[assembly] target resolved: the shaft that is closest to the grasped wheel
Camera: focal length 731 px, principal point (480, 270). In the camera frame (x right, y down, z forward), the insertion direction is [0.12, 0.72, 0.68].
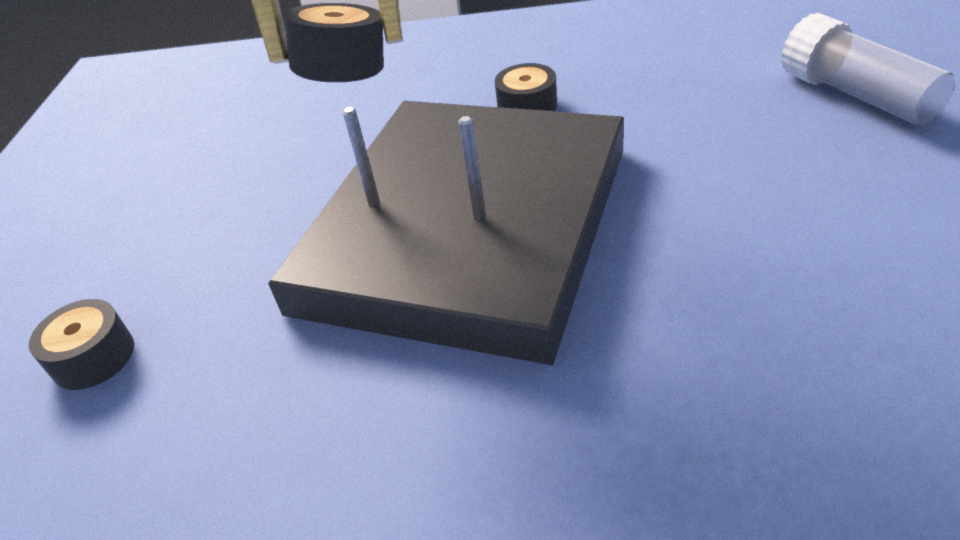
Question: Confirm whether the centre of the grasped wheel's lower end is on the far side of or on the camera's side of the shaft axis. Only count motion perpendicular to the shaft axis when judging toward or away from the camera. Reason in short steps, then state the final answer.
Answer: Lower end at (337, 68), shaft at (348, 109)
Gap along the axis ≈ 20.9 mm
Pushed straight on, it lands at (353, 127)
Its miss has a component of 18.1 px towards the camera
Scale that way ≈ 1.53 px/mm
Offset = 18.1 / 1.53 = 11.8 mm
Answer: Camera's side
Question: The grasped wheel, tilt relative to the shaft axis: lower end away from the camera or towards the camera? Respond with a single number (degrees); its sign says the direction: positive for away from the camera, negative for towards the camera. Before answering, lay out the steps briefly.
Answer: If it were straight, the grasped wheel would be seen about 64° from end-on
It's seen about 72° from end-on
Its top leans 72 - 64 = 8° away from the camera, so its lower end points towards the camera
Answer: -8
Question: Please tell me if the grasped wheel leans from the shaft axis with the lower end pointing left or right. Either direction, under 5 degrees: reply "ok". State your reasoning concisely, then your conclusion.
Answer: Lower end at (337, 68)
10 mm back along its center line: (335, 34)
If it were straight, that would be at (328, 37)
The difference has a component of 6.8 px right
At about 3.4 px/mm, that's 6.8 / 3.4 = 2.0 mm
Its top leans asin(2.0 / 10) = 12° that way, so its lower end points left
Answer: Left
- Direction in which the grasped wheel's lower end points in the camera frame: [-0.05, 0.84, 0.54]
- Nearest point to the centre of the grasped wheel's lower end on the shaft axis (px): (332, 51)
